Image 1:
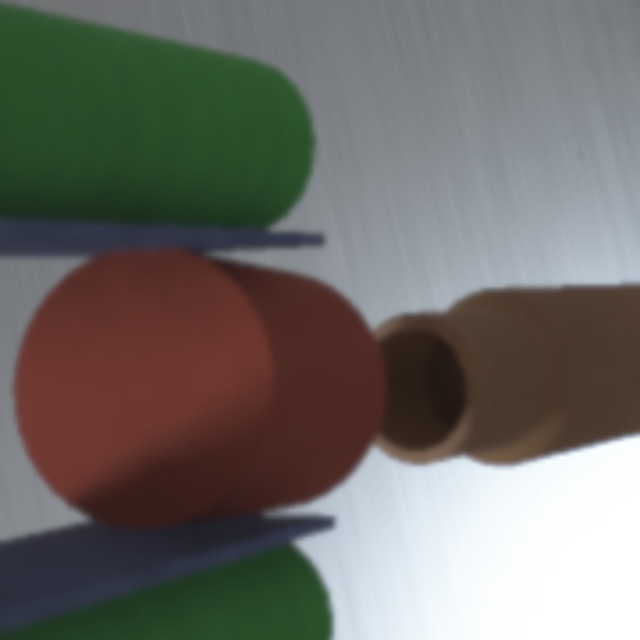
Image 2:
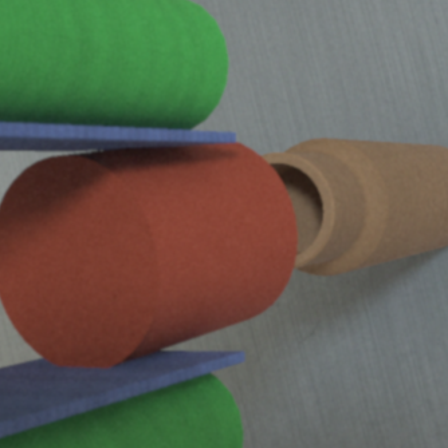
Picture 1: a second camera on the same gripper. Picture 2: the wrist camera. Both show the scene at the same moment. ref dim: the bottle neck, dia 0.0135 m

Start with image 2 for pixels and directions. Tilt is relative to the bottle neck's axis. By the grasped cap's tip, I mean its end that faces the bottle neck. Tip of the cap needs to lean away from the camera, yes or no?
Yes

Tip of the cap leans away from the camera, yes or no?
No

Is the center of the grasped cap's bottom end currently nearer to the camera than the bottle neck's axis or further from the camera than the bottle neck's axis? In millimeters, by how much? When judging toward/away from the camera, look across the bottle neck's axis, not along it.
1 mm nearer

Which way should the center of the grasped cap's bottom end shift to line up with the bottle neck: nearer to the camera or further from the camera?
further

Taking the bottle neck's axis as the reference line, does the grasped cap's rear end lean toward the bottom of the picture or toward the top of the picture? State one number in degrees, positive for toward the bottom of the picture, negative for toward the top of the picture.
4

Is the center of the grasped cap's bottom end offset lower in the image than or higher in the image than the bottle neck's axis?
lower

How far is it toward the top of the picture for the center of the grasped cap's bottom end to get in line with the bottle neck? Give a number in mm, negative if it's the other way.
1
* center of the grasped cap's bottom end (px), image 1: (275, 389)
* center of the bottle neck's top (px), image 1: (413, 389)
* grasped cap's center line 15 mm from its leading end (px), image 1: (180, 386)
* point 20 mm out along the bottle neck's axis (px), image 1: (268, 408)
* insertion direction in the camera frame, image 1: [0.42, -0.01, 0.91]
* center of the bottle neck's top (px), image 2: (277, 211)
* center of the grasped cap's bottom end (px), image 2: (220, 230)
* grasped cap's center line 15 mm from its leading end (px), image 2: (115, 254)
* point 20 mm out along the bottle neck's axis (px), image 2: (199, 218)
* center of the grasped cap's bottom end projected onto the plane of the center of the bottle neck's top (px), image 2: (287, 222)
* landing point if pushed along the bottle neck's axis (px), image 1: (401, 374)

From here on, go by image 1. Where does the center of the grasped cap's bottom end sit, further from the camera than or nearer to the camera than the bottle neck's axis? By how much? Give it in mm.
1 mm further

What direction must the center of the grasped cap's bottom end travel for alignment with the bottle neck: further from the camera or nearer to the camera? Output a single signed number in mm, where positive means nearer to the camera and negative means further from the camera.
1

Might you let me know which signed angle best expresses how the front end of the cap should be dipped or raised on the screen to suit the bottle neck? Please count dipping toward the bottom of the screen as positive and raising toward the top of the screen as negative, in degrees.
-4°

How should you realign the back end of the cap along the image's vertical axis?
Tilt it down
